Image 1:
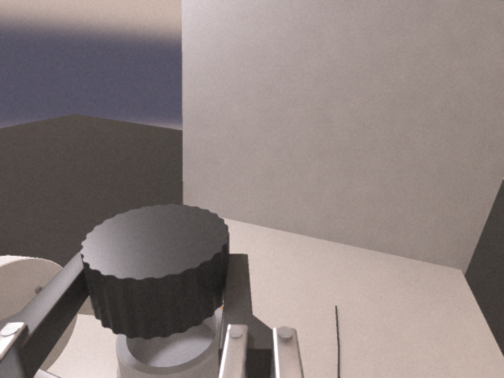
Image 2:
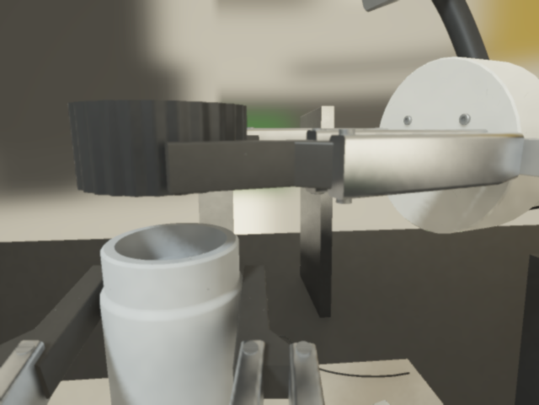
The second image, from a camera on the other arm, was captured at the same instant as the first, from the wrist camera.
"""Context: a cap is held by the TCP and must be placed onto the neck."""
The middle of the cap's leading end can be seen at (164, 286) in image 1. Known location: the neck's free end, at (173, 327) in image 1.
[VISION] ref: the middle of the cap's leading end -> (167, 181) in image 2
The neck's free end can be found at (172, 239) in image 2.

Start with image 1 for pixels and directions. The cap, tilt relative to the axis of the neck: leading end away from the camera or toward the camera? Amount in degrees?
0°

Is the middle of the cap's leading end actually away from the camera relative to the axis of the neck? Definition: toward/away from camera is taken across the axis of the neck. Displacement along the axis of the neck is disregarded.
Yes

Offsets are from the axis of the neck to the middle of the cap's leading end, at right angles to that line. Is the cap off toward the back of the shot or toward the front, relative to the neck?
Toward the back

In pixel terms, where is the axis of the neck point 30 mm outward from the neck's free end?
(167, 274)

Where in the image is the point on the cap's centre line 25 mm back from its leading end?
(159, 237)

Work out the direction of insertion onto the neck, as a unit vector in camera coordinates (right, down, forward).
[-0.02, 0.93, 0.37]

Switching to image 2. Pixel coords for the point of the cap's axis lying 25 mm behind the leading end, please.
(163, 110)

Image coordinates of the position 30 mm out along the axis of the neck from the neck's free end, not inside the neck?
(168, 161)

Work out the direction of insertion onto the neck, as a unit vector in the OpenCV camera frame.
[0.00, 0.98, 0.20]

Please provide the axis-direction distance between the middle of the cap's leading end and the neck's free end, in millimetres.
23.3 mm

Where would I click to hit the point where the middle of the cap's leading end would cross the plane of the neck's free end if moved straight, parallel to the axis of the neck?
(171, 242)

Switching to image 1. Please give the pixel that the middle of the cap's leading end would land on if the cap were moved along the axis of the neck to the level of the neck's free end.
(168, 326)

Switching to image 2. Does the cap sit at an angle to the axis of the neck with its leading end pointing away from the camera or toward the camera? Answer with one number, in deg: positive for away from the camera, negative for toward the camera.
0
